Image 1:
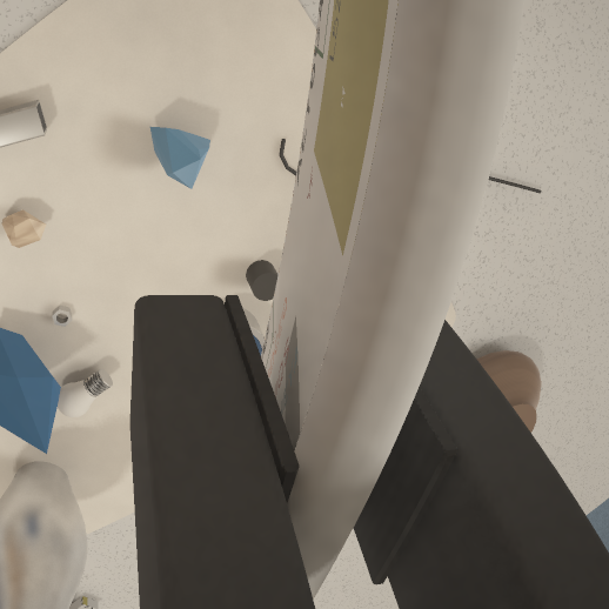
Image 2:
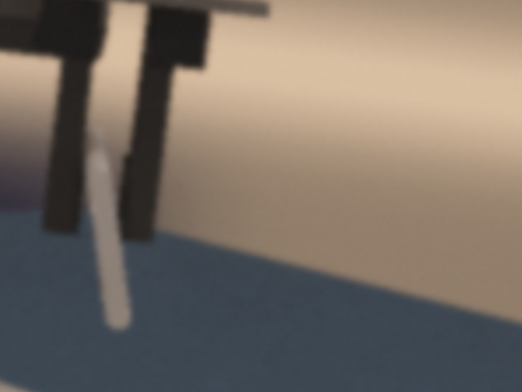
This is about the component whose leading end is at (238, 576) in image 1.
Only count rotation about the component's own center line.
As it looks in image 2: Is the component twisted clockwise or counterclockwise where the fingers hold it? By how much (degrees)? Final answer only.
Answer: counterclockwise, 14.6°
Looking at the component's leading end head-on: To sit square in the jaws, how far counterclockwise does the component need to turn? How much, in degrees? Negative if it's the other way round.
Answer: -14.6
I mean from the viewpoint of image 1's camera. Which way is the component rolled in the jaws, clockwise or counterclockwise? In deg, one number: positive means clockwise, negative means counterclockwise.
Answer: +14.6
